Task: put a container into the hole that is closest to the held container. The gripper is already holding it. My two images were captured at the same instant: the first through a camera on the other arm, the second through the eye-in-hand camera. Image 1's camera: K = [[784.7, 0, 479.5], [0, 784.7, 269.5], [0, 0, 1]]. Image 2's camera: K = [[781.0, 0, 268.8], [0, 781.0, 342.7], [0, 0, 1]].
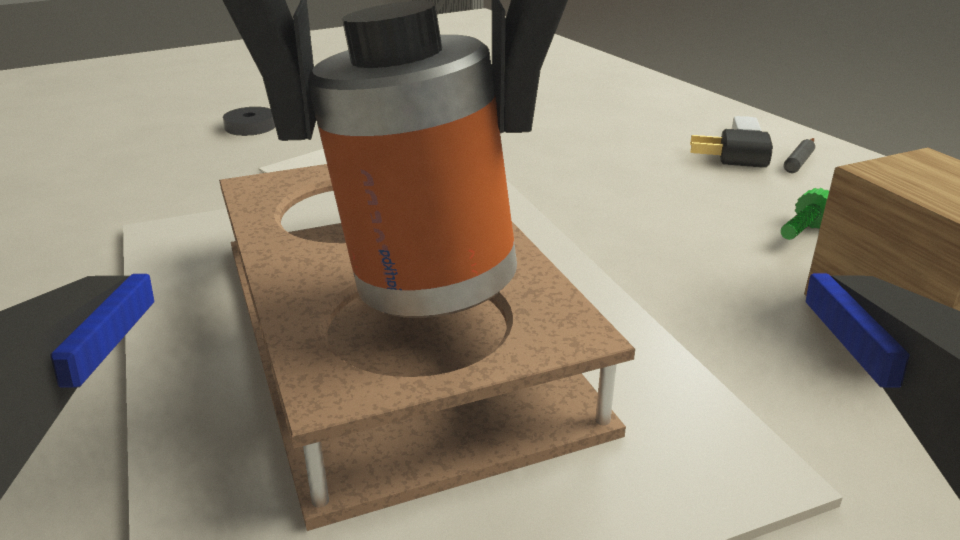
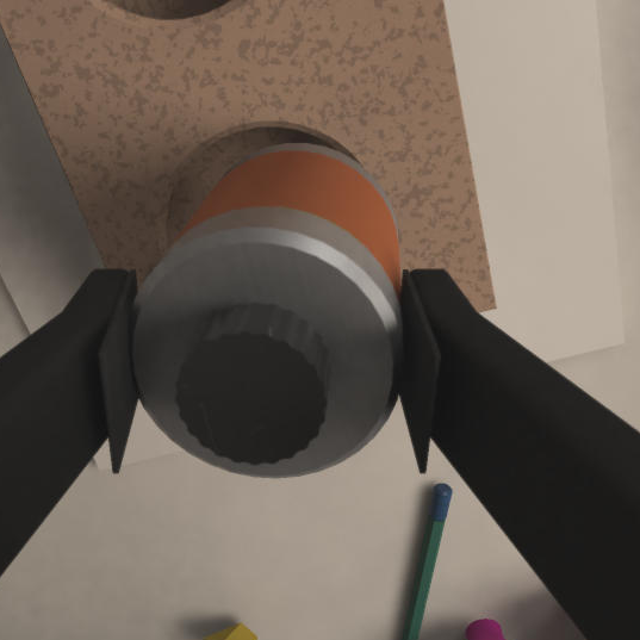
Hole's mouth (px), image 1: (416, 317)
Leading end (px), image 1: (438, 278)
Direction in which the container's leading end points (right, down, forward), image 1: [0.14, 0.87, 0.47]
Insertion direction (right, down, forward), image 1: [0.00, 0.86, 0.51]
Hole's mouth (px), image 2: (270, 234)
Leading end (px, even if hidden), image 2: (298, 240)
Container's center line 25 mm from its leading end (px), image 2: (288, 274)
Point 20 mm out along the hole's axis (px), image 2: (270, 263)
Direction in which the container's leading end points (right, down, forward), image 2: [0.13, -0.44, 0.89]
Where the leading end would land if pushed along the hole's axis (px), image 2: (297, 223)
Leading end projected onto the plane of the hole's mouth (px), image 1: (439, 310)
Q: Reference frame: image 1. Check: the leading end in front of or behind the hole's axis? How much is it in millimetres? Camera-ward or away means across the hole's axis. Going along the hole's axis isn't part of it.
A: 3.3 mm behind
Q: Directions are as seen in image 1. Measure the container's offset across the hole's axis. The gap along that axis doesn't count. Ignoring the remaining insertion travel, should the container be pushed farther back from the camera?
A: No.
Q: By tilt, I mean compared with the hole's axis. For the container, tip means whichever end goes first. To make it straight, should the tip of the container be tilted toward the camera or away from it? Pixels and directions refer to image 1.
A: The tip should be tilted 3° away from the camera.
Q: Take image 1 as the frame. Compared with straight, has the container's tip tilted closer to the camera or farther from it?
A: Closer to the camera.
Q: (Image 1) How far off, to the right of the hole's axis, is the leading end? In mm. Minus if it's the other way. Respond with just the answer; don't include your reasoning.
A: 7.3
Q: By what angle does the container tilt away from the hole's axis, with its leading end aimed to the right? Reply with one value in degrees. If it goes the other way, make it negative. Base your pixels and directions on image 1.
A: 8
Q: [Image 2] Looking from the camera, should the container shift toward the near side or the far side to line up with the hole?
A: Far side
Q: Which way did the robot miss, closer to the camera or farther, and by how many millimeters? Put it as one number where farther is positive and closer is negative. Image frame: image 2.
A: -2.8 mm
